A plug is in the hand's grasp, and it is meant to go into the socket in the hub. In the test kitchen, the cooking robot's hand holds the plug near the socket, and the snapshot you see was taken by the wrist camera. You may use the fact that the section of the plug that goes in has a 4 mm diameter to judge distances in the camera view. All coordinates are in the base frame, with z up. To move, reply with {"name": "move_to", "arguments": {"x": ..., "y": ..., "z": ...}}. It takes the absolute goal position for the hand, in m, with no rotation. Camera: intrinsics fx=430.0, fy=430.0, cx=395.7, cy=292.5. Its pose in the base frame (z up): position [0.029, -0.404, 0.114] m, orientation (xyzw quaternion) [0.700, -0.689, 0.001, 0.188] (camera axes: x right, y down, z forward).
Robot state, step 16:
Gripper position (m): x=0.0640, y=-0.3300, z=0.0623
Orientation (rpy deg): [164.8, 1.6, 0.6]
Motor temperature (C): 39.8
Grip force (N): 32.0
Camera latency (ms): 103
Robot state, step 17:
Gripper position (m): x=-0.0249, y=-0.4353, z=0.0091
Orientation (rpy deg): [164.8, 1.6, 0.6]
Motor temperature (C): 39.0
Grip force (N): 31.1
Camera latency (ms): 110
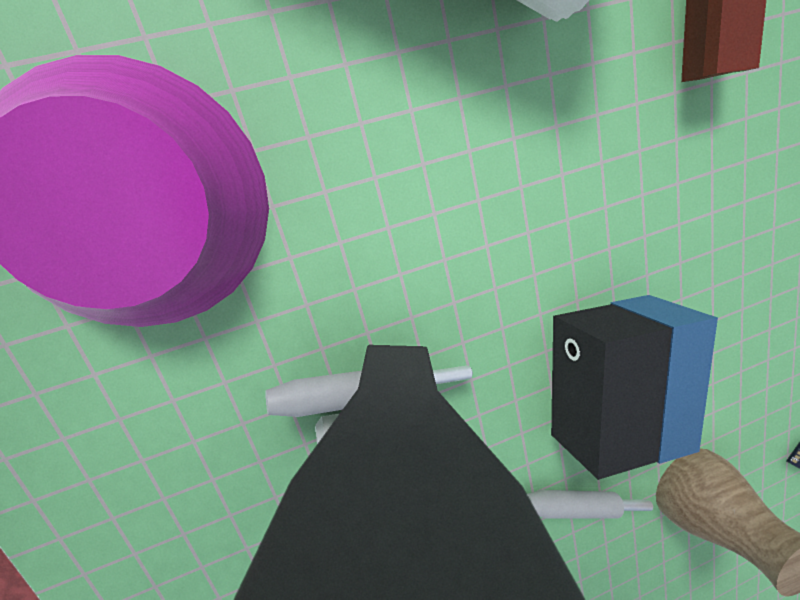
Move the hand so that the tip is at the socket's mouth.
{"name": "move_to", "arguments": {"x": -0.0191, "y": -0.4679, "z": 0.0108}}
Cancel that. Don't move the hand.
{"name": "move_to", "arguments": {"x": -0.0249, "y": -0.4353, "z": 0.0091}}
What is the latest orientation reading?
[164.8, 1.6, 0.6]
